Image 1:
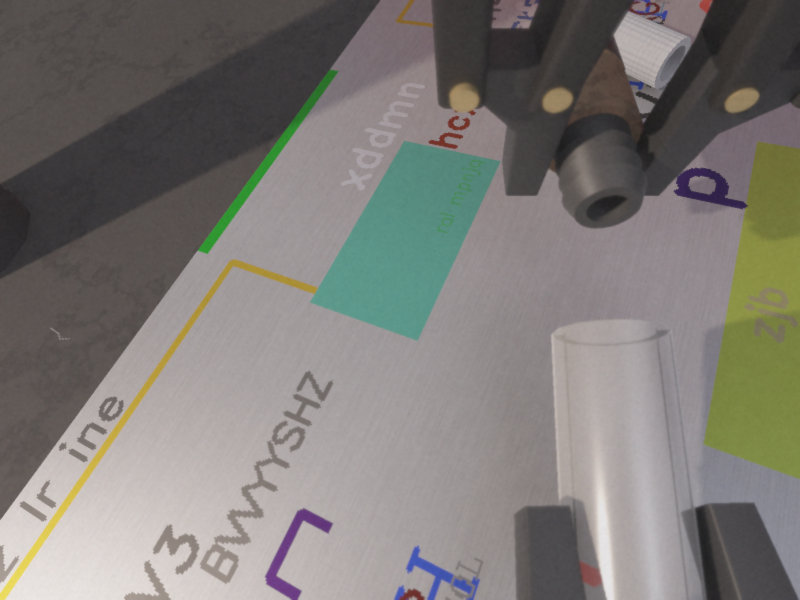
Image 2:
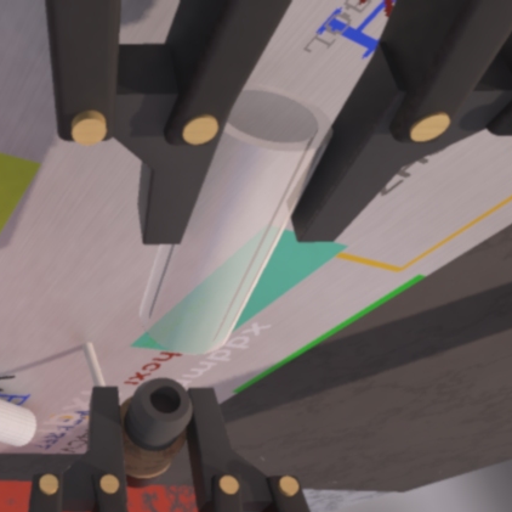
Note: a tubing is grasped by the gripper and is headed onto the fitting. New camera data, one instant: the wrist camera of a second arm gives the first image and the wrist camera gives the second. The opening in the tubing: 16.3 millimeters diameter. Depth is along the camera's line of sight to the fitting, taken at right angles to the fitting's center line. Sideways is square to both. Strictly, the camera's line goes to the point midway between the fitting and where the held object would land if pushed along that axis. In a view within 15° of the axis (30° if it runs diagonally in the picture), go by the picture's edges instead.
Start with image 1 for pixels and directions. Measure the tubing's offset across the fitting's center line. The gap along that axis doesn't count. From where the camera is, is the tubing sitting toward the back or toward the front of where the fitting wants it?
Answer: back
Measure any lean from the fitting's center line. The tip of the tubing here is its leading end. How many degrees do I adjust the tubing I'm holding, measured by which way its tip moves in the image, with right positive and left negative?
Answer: -7.5°
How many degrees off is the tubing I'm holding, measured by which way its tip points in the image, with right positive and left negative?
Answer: 7.5°
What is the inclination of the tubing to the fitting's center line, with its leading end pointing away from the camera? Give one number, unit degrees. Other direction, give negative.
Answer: -8.1
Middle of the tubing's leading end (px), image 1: (608, 333)
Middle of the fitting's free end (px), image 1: (607, 208)
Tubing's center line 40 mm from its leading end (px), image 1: (629, 570)
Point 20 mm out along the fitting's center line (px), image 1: (631, 299)
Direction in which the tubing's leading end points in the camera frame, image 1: [0.05, -0.95, 0.32]
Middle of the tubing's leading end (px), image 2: (184, 320)
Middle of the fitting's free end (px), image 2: (165, 399)
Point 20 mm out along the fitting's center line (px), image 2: (184, 363)
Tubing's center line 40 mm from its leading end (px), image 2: (246, 168)
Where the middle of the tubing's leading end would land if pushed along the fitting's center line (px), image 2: (163, 364)
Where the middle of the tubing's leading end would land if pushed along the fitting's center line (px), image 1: (587, 239)
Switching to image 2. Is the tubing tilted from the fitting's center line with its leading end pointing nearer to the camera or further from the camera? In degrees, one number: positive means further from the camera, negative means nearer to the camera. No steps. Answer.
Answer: -10.8
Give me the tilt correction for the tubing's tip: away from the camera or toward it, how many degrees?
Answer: Away from the camera, 10.8°
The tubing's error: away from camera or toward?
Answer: Away from the camera.
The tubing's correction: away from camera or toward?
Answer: Toward the camera.
